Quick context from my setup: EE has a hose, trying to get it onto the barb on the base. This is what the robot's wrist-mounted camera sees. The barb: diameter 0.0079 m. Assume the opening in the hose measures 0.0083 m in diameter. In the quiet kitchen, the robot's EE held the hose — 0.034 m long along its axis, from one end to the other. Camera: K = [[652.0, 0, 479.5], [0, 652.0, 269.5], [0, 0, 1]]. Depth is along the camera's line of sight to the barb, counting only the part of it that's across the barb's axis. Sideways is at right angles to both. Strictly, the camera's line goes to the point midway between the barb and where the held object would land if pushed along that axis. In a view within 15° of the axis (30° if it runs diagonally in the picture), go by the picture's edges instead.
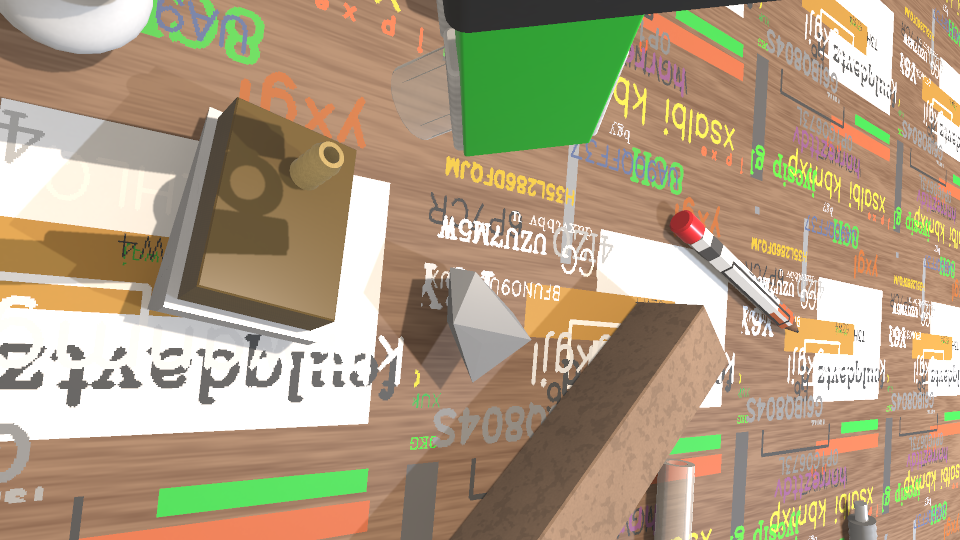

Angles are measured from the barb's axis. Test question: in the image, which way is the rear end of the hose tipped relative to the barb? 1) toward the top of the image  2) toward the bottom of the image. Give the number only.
2
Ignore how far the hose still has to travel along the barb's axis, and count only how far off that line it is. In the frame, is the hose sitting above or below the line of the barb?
Below
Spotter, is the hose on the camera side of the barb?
Yes
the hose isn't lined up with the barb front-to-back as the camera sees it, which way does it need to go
back, away from the camera
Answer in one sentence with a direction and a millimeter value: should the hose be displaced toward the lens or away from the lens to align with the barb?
It should be displaced 2.9 mm away from the lens.
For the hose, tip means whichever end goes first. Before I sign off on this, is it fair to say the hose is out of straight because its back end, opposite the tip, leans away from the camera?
Yes
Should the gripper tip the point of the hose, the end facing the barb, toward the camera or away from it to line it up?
Away from it
